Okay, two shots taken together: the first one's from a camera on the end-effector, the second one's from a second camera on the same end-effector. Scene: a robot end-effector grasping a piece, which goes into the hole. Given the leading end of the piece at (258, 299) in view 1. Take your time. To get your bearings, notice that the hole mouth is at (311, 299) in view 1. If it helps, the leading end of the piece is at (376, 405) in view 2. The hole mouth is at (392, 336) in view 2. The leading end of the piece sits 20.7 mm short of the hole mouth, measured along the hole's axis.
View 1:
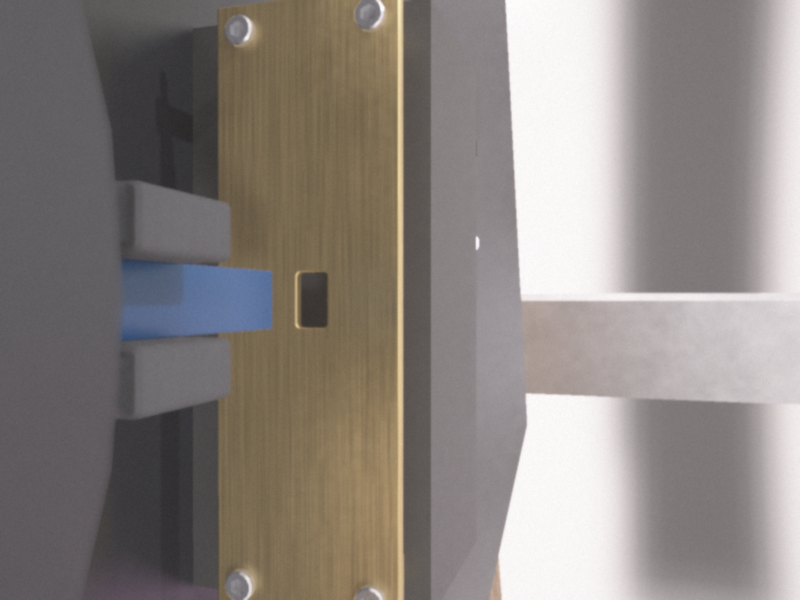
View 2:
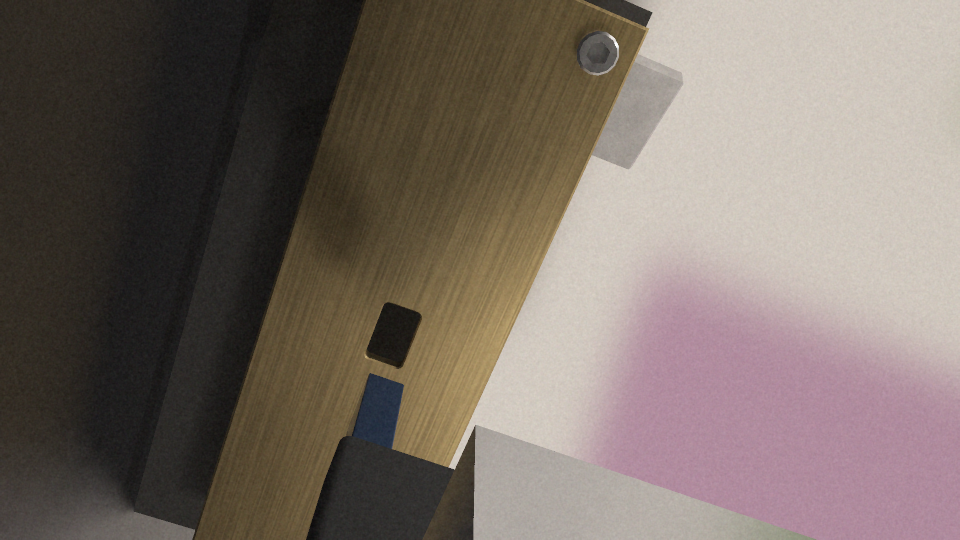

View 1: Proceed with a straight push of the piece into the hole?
Yes. It's lined up and straight, so guide it straight in.
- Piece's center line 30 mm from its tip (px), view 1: (137, 299)
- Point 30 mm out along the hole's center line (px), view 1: (228, 300)
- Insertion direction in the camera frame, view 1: [0.29, 0.00, 0.96]
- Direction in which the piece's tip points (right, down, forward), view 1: [0.30, 0.00, 0.96]
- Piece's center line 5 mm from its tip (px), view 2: (371, 426)
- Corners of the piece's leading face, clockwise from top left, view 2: (369, 371), (404, 383), (382, 438), (348, 427)
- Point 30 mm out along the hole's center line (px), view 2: (366, 446)
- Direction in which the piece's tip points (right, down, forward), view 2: [0.00, -0.38, 0.92]
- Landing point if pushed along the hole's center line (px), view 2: (392, 335)
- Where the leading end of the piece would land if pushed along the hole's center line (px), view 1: (311, 299)
